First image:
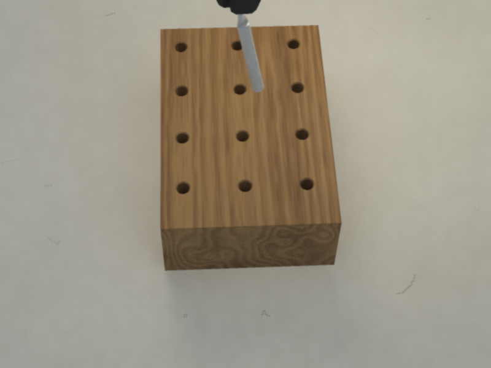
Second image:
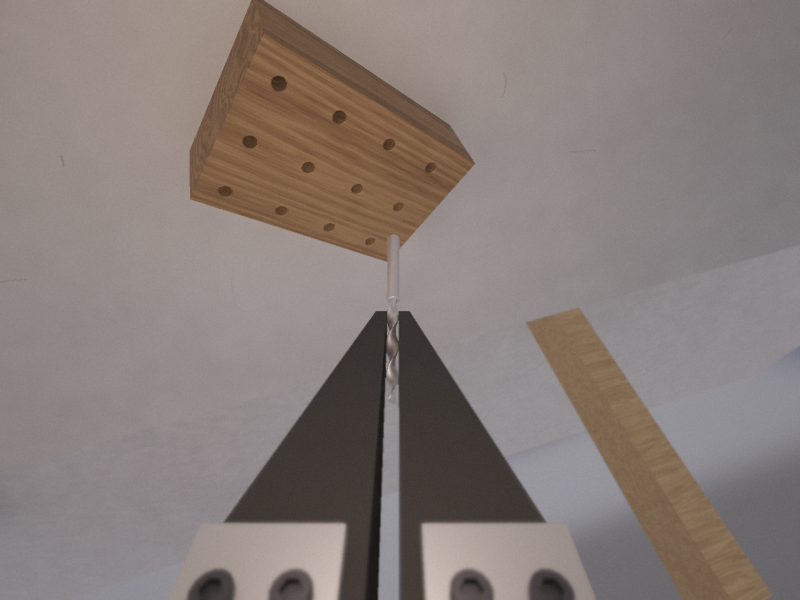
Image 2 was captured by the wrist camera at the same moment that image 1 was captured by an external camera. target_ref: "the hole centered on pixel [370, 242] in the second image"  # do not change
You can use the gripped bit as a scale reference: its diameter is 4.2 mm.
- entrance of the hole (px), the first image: (182, 187)
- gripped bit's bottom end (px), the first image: (258, 89)
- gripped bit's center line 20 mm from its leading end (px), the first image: (247, 43)
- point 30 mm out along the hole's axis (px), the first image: (179, 138)
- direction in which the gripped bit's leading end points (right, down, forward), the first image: [0.19, 0.71, 0.68]
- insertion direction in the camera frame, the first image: [-0.02, 0.56, 0.83]
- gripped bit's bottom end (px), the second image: (393, 237)
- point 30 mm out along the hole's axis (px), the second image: (387, 290)
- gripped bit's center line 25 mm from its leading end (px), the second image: (393, 293)
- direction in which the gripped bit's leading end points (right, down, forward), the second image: [0.00, -0.82, 0.57]
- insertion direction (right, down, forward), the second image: [-0.29, -0.78, 0.56]
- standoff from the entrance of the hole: 3.2 cm
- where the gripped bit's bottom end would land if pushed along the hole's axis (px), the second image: (371, 183)
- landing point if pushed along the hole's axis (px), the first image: (256, 143)

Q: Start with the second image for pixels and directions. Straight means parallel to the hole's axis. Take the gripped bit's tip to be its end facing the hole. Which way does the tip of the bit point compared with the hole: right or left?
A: Right

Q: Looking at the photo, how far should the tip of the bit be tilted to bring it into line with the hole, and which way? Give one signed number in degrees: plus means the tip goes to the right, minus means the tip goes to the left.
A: -16°

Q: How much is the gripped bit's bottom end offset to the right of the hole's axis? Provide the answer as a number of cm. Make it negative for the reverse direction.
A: 1.0

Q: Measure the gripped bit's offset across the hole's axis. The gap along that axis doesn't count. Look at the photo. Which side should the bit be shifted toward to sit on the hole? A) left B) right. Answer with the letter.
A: A

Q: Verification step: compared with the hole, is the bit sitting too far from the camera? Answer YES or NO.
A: NO

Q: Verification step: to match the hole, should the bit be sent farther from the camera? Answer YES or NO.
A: YES

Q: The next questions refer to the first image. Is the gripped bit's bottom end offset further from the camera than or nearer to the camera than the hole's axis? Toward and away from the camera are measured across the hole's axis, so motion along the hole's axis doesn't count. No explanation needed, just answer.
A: further
